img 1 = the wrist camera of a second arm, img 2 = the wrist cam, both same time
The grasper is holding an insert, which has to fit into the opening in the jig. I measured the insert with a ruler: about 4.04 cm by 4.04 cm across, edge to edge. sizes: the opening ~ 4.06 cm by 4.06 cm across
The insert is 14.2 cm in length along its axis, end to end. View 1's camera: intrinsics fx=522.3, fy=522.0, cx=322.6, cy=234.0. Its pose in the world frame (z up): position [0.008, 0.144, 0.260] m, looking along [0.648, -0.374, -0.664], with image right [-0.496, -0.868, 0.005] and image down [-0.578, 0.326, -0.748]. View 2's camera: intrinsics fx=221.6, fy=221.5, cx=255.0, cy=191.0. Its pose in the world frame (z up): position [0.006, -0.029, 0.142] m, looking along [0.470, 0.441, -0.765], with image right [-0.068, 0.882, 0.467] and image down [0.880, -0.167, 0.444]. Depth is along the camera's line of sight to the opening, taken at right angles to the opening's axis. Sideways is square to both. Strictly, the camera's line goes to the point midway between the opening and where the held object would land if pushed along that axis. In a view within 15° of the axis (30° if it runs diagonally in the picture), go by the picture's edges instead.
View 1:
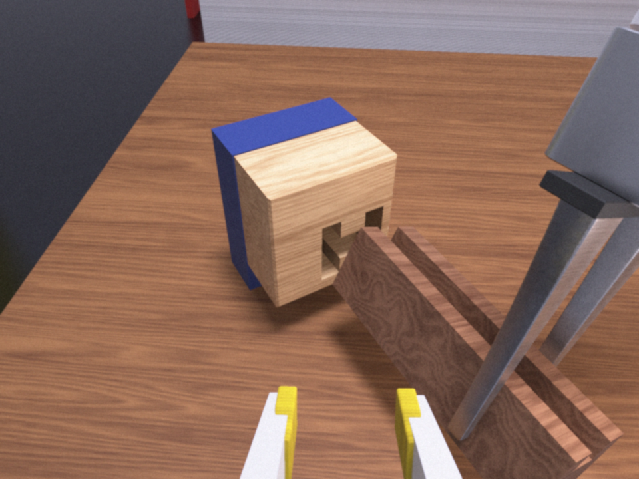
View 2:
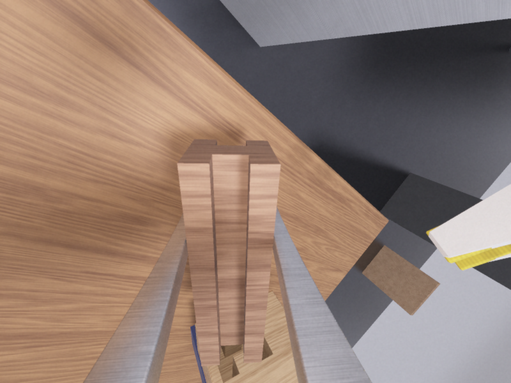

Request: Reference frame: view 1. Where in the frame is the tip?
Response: x=373, y=254
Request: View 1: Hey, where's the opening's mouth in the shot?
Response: x=352, y=243
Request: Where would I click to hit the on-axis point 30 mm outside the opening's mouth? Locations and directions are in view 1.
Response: x=381, y=275
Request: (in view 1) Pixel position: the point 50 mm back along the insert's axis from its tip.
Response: x=427, y=316
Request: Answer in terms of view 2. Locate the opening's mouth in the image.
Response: x=238, y=340
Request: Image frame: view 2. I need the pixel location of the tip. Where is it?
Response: x=232, y=333
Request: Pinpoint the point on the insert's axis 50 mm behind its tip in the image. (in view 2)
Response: x=231, y=287
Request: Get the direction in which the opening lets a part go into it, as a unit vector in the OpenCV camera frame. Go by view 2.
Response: [-0.07, 0.88, 0.47]
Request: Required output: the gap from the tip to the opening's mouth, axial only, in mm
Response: 13.8 mm
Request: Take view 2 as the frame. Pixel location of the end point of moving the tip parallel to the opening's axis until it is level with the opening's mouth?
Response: x=231, y=343
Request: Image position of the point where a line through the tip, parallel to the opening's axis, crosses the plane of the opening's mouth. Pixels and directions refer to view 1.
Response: x=359, y=240
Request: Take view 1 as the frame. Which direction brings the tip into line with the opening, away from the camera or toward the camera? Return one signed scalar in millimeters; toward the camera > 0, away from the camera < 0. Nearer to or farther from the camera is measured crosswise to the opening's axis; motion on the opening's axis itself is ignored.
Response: 3.0
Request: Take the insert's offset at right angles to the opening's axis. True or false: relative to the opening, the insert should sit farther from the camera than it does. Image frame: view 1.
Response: False
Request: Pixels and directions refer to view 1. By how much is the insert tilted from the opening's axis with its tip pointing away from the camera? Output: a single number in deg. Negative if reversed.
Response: -2
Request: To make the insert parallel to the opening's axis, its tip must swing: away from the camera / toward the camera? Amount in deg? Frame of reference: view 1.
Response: away, 2 degrees
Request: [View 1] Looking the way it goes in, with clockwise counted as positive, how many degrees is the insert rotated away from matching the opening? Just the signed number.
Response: +23
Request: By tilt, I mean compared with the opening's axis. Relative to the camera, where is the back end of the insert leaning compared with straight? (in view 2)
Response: Away from the camera
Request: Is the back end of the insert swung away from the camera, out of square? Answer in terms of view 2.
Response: Yes
